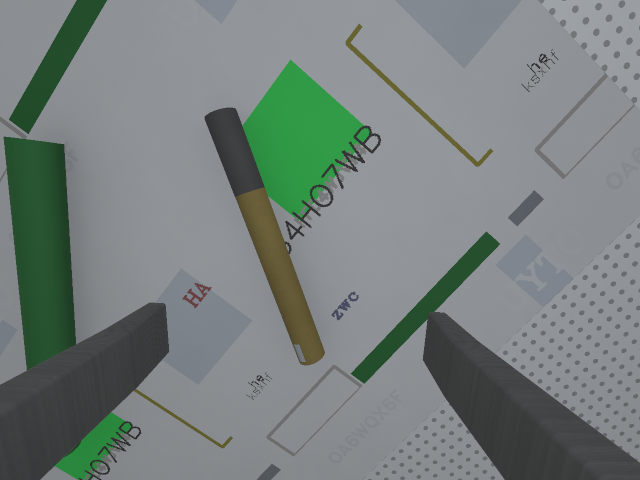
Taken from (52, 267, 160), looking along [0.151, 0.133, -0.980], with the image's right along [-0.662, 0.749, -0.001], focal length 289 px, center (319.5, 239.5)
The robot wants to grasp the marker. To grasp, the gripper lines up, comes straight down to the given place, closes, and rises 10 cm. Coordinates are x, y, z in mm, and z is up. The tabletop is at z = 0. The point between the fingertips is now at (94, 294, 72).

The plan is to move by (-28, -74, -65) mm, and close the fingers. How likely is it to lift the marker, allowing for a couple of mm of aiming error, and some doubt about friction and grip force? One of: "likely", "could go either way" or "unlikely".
likely

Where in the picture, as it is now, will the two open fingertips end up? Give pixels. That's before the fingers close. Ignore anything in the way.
(146, 135) and (317, 142)

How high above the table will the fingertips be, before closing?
7 mm

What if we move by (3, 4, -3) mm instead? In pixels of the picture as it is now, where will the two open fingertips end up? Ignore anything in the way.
(175, 337) and (422, 345)

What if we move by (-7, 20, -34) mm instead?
(251, 306) and (440, 312)
